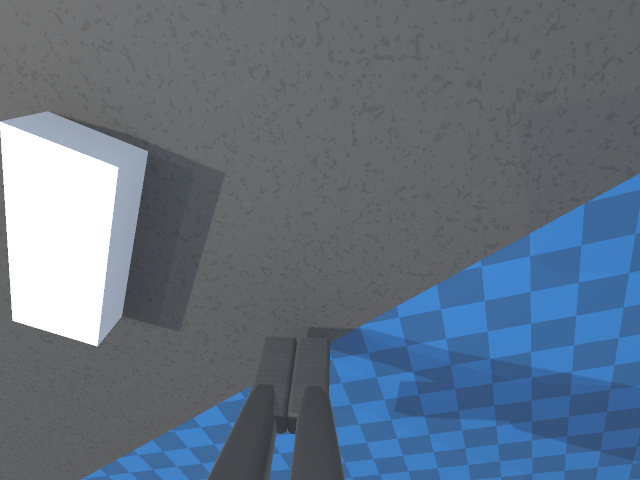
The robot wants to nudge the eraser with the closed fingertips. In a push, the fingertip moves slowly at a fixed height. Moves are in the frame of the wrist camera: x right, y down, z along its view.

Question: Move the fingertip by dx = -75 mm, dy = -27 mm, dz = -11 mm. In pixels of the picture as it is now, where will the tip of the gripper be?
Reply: (16, 258)

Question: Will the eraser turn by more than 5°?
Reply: Yes.
